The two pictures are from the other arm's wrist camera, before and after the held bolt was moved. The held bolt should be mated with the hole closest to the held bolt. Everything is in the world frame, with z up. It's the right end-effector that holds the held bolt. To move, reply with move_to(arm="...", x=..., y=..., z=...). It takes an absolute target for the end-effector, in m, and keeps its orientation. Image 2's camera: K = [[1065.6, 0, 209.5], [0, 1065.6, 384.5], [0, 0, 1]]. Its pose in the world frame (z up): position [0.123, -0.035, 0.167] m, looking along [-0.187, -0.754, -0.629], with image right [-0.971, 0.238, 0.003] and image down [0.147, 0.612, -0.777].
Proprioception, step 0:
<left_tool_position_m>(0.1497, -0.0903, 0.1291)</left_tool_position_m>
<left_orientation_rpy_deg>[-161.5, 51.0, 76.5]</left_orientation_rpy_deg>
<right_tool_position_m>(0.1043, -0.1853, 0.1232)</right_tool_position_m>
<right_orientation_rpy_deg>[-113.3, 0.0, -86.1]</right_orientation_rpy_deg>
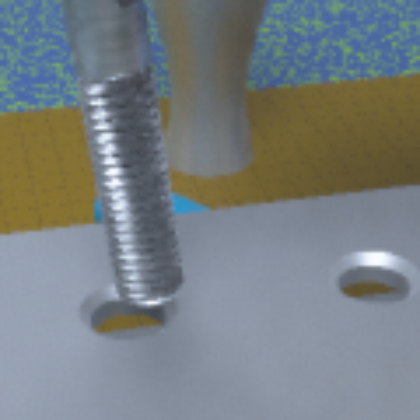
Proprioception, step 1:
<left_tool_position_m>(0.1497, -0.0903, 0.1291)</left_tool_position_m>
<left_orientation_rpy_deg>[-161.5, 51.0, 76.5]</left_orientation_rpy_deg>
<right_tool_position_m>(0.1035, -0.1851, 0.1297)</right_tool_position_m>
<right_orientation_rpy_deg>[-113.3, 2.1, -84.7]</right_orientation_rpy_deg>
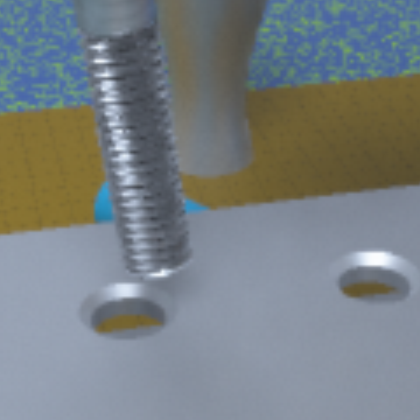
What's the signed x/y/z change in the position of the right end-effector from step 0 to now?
(-0.0008, 0.0002, 0.0065)
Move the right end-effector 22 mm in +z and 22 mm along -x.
move_to(arm="right", x=0.0815, y=-0.1851, z=0.1517)
